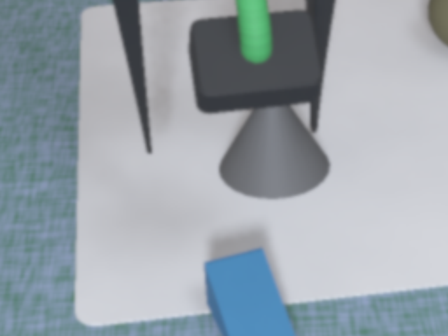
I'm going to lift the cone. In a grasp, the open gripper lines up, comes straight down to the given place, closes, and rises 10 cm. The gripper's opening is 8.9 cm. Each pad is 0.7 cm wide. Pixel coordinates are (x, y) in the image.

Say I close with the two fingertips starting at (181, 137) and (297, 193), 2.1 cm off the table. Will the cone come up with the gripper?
No.
